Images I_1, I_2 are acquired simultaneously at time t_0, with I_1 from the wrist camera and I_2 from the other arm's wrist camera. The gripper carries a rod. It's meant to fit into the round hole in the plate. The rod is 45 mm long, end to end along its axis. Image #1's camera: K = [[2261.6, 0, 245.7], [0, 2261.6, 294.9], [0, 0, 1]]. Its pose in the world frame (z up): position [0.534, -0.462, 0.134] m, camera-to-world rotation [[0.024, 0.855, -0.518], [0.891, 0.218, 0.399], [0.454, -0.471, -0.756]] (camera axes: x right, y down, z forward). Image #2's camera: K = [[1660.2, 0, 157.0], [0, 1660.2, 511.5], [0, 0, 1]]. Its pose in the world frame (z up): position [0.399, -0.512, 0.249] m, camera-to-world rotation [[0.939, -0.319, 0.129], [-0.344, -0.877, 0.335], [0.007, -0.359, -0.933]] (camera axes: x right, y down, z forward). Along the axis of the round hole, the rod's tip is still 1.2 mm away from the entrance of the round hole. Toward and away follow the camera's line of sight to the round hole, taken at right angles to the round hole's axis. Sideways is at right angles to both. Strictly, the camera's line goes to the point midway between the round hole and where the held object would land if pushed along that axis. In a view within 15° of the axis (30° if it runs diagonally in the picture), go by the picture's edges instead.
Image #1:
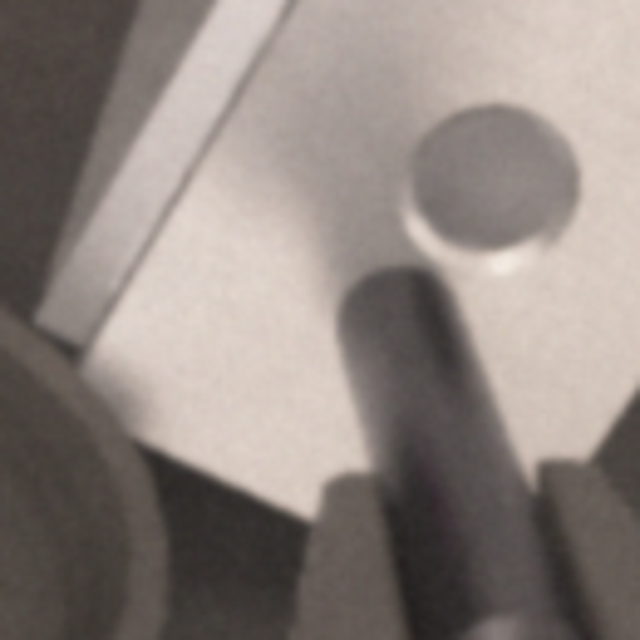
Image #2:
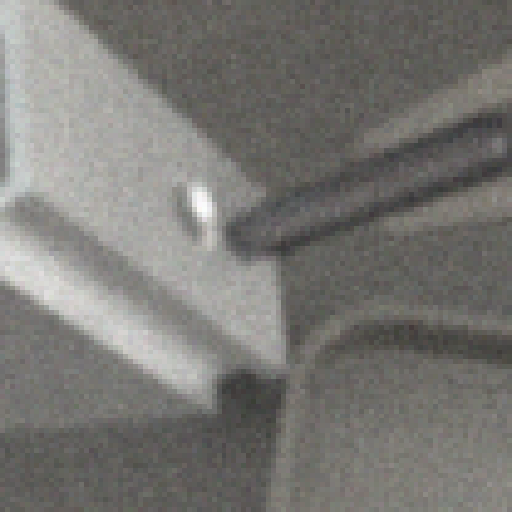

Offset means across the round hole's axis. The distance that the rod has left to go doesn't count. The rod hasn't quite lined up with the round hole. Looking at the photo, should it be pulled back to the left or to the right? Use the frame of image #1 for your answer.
It should be pulled back to the right.
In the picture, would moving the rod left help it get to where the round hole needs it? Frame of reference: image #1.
No
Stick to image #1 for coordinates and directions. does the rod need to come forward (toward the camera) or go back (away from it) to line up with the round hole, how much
forward, 5.9 mm
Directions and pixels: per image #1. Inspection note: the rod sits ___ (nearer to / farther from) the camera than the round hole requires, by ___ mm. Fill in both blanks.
Farther from, 5.9 mm
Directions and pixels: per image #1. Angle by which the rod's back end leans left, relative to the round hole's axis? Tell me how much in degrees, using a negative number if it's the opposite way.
0
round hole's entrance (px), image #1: (490, 190)
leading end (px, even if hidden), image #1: (397, 318)
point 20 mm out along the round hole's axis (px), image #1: (546, 317)
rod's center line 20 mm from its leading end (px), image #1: (441, 461)
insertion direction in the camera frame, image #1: [-0.06, -0.41, 0.91]
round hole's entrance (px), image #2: (194, 212)
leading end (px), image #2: (234, 243)
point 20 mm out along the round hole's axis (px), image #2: (312, 165)
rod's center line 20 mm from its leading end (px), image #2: (350, 198)
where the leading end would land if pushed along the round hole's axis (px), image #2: (228, 246)
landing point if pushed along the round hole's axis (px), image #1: (394, 310)
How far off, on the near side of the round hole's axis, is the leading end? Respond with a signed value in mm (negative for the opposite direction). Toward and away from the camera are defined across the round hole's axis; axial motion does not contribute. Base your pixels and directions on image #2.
-8.2
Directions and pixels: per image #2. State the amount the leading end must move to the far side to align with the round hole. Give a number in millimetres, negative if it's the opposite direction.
-8.2
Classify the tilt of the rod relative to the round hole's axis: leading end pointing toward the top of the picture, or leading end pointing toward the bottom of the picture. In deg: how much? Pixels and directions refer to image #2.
0°
